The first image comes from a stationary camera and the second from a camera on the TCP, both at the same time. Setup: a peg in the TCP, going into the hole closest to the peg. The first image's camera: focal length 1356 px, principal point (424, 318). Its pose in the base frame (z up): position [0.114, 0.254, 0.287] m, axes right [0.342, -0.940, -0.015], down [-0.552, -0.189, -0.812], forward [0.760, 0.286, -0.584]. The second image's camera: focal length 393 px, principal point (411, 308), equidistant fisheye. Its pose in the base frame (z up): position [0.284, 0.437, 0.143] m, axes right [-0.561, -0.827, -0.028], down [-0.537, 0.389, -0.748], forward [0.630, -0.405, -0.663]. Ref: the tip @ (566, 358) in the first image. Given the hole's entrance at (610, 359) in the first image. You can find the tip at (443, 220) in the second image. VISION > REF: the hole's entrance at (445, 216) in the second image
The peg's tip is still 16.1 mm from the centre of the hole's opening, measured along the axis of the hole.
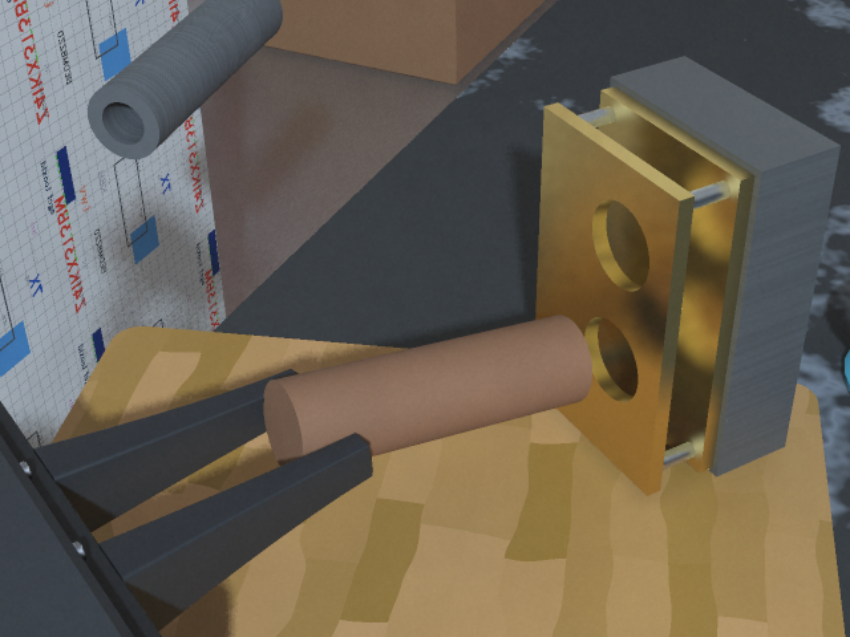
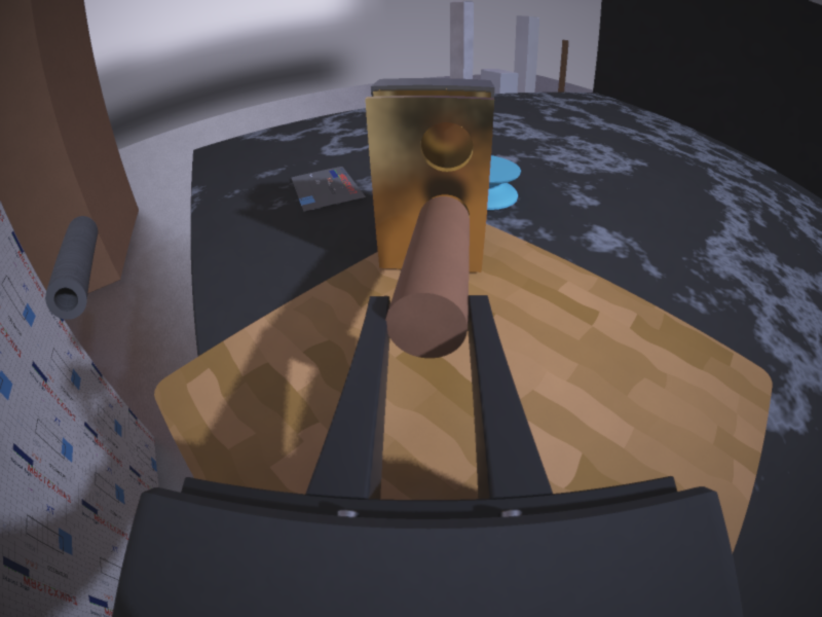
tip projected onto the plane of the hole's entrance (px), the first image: (611, 341)
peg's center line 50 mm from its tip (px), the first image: (415, 395)
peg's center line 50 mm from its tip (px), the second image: (436, 267)
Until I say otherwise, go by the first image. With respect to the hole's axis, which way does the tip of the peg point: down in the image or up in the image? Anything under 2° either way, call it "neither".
down
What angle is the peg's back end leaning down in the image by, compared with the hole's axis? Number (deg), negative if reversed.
-6
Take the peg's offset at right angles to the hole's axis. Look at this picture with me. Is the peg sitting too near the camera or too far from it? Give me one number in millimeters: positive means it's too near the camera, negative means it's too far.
+4.1 mm
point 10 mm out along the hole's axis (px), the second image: (444, 225)
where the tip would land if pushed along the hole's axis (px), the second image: (444, 206)
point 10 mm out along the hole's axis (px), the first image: (583, 370)
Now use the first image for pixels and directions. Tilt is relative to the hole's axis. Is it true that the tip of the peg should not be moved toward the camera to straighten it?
No
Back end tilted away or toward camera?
toward
